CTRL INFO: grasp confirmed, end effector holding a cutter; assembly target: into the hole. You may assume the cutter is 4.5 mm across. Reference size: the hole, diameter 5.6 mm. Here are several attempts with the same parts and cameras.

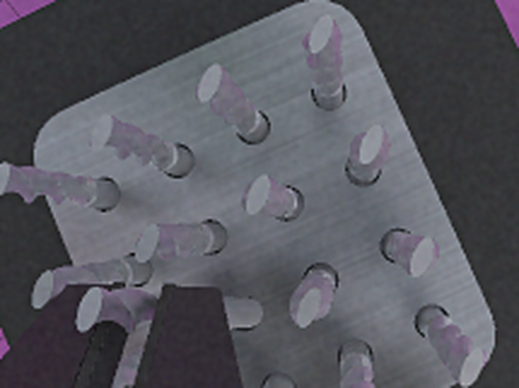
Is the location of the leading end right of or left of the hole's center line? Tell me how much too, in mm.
1.0 mm right

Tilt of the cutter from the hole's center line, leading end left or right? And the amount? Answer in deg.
8° right

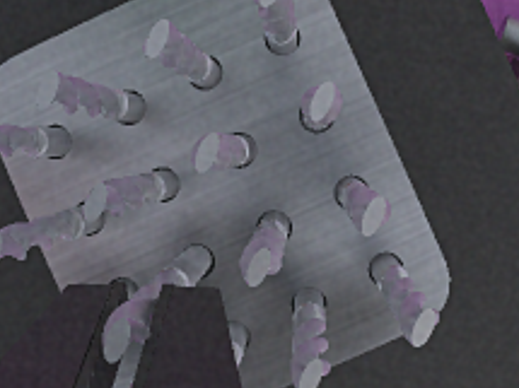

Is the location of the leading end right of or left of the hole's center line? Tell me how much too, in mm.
0.0 mm

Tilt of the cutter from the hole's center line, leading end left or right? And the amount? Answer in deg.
0°

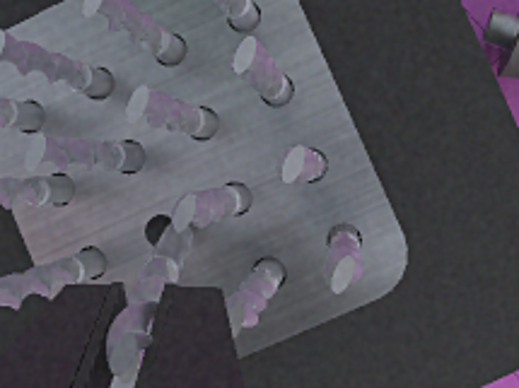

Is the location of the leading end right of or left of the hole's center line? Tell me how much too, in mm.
3.7 mm right

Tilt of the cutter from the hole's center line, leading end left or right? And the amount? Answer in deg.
6° left

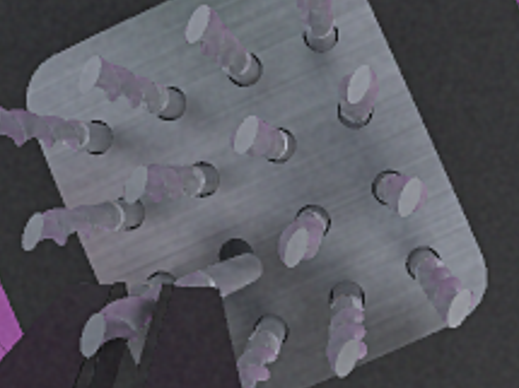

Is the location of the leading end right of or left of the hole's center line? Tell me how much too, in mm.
2.2 mm right

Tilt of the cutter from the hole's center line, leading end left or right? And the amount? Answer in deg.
8° right

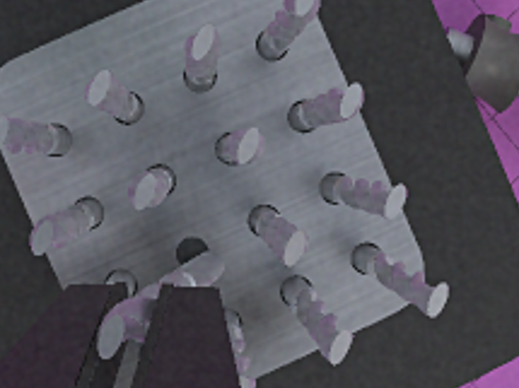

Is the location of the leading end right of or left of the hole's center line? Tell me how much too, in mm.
2.8 mm right

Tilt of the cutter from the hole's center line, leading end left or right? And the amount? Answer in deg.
10° right

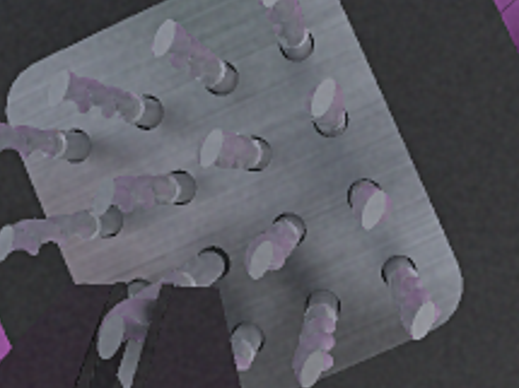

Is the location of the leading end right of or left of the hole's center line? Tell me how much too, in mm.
0.0 mm

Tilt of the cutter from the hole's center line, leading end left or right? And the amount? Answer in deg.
0°

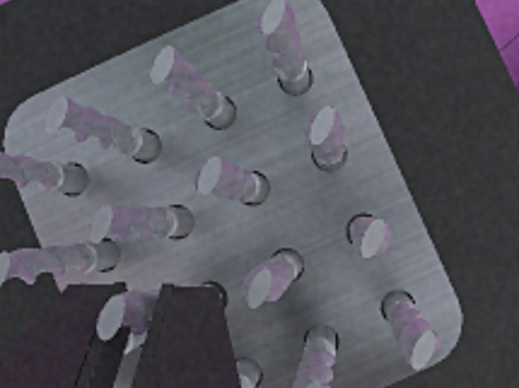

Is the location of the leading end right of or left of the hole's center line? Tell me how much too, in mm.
0.1 mm left

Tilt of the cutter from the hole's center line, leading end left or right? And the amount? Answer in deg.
0°

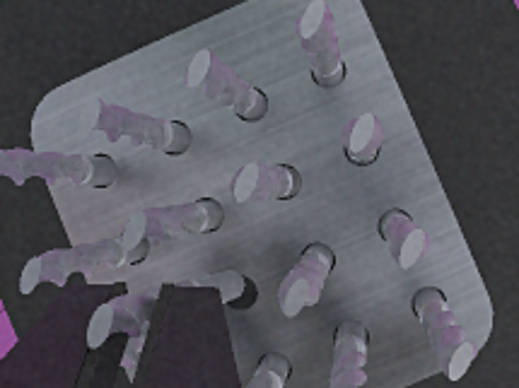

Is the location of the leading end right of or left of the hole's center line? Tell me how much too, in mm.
1.3 mm left

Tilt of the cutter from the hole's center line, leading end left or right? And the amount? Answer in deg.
3° right
